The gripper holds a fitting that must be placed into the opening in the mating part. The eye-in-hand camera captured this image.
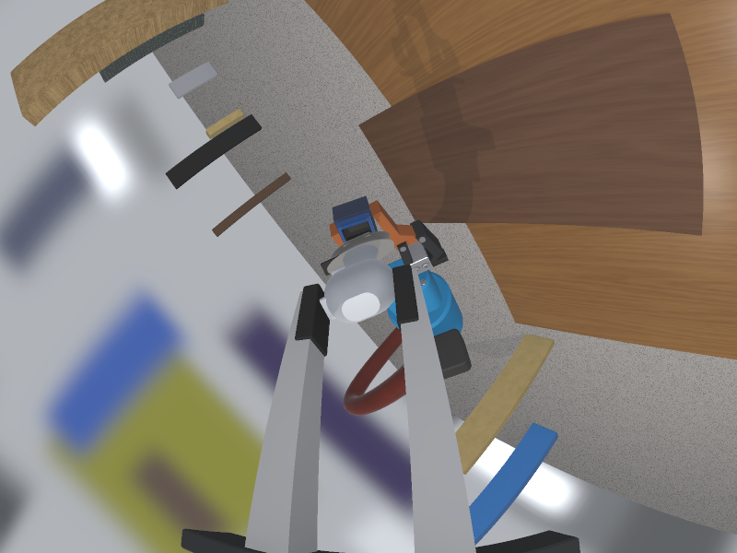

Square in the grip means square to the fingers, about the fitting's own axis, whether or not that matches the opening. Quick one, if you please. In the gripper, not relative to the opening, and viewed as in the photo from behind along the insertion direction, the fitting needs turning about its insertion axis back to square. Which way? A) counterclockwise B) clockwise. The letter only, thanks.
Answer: B

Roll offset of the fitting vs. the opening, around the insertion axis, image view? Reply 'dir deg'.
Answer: ccw 5

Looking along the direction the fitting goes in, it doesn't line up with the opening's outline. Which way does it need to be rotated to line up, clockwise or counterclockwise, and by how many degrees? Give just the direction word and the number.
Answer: clockwise 5

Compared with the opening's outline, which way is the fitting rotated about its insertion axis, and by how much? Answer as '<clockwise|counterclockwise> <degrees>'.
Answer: counterclockwise 5

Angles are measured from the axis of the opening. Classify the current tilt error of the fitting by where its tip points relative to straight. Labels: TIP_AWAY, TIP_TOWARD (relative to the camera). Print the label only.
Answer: TIP_AWAY

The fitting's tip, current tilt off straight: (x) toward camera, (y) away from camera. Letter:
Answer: y

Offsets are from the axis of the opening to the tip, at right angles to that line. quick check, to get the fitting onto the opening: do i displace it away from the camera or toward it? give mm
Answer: away from the camera, 1.9 mm

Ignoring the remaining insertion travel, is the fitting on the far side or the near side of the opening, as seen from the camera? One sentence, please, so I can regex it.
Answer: It is on the near side.

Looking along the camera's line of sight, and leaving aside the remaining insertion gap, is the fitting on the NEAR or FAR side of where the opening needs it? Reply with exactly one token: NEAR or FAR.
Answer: NEAR

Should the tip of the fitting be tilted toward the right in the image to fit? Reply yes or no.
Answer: no

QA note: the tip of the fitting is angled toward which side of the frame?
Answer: Right
